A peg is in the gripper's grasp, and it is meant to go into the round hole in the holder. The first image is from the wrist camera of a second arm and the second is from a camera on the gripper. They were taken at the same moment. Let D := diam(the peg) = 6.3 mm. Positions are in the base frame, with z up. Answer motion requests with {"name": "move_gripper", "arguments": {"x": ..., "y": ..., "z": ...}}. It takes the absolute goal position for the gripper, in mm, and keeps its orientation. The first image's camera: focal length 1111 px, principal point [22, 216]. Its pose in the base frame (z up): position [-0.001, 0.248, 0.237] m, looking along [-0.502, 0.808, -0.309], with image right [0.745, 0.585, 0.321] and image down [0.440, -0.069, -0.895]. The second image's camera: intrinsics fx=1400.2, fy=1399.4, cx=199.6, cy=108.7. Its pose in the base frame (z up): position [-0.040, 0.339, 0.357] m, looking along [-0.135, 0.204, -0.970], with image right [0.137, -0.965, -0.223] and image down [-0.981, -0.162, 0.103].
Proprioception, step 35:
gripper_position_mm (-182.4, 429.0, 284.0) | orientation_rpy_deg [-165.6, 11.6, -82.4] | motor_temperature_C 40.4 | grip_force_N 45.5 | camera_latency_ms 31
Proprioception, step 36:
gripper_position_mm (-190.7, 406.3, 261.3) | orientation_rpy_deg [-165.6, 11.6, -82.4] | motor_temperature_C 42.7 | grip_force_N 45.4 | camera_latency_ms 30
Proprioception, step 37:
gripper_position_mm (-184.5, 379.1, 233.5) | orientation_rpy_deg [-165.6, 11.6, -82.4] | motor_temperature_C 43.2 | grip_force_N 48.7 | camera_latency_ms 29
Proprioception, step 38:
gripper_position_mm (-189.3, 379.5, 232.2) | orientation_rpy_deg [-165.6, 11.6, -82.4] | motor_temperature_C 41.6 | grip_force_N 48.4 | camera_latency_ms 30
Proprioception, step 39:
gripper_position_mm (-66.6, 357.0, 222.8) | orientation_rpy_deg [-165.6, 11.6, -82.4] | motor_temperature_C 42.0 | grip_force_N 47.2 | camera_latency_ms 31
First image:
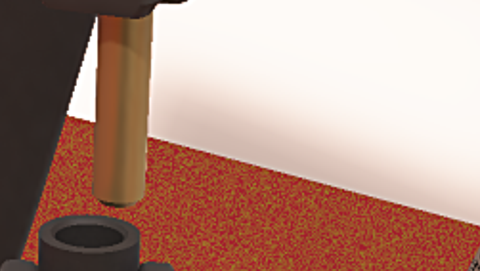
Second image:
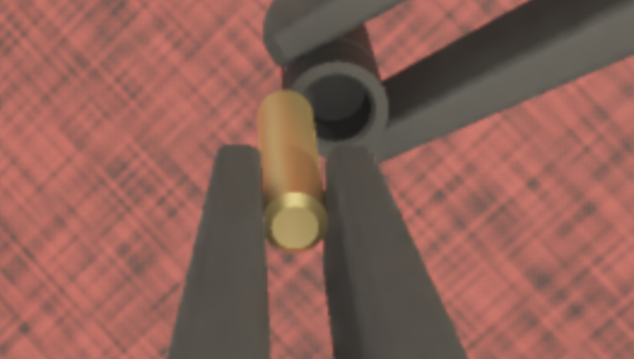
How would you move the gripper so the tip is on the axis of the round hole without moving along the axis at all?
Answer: {"name": "move_gripper", "arguments": {"x": -66.2, "y": 351.1, "z": 221.5}}

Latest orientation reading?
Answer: [-165.6, 11.6, -82.4]

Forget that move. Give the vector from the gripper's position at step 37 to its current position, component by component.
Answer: (117.9, -22.1, -10.7)
